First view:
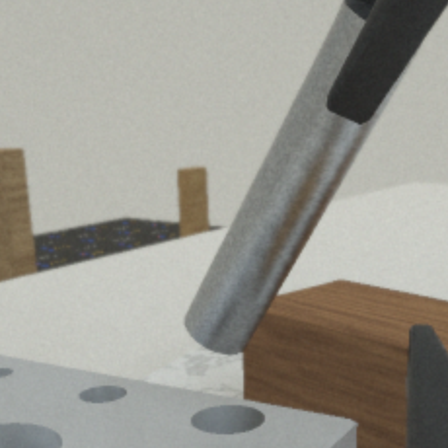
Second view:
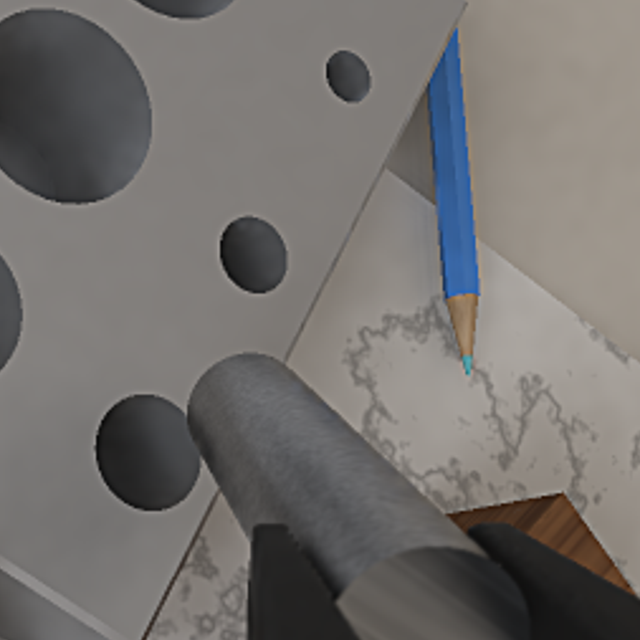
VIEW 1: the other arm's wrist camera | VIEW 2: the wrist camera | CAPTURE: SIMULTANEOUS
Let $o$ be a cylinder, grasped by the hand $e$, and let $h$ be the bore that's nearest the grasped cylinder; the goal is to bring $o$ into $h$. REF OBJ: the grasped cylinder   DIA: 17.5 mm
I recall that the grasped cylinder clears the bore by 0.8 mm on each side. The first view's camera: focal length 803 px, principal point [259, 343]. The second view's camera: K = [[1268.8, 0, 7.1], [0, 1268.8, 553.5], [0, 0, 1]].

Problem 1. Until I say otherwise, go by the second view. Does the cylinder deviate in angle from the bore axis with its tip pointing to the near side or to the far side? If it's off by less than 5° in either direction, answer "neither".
Far side
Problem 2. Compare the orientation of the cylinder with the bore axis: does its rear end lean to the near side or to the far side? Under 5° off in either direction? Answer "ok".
Near side
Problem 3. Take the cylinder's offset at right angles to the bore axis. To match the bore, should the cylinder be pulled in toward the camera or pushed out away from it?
Pulled in
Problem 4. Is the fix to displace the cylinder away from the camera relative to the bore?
No
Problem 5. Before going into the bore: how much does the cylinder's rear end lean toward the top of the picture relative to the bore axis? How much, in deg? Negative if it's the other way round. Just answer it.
-17
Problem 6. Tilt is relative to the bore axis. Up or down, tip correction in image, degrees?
Down 17°
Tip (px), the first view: [216, 330]
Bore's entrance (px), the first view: [227, 418]
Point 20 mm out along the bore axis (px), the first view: [225, 344]
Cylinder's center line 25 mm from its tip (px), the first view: [258, 253]
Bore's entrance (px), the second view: [149, 452]
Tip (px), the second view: [246, 412]
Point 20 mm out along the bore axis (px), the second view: [212, 429]
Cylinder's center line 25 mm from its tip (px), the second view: [282, 458]
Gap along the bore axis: 22 mm
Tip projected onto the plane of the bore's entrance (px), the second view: [173, 440]
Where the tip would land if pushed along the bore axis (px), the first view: [219, 412]
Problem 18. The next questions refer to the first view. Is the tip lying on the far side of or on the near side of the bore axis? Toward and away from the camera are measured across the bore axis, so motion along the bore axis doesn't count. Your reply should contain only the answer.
Far side
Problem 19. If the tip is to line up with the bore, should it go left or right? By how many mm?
2 mm right
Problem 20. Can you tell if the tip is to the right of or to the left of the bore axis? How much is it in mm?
2 mm left
